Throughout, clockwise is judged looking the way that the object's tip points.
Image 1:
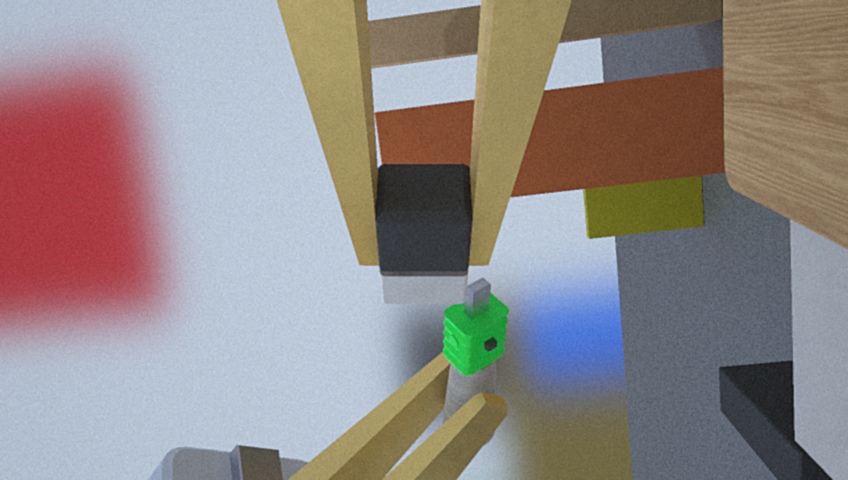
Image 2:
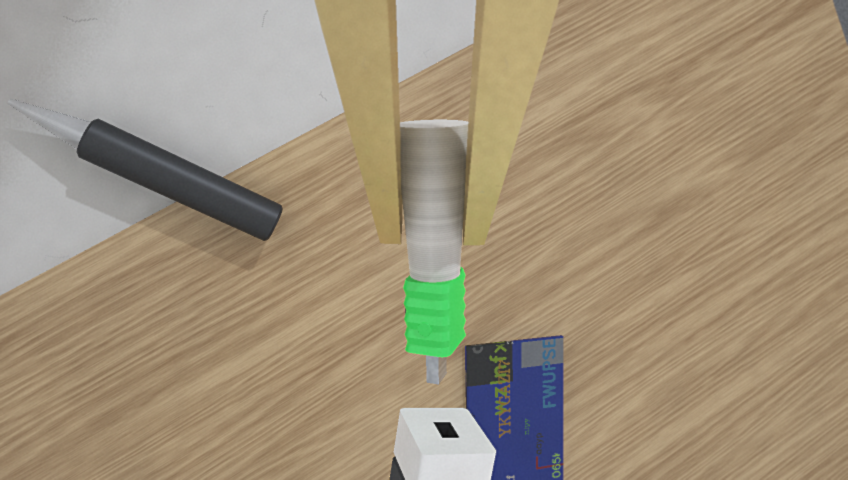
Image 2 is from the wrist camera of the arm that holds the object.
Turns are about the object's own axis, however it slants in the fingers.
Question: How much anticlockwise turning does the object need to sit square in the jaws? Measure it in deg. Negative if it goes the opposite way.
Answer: 20
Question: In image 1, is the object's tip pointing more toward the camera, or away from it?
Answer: toward
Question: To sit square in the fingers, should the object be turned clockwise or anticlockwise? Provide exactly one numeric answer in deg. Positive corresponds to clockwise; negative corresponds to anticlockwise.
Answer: -20
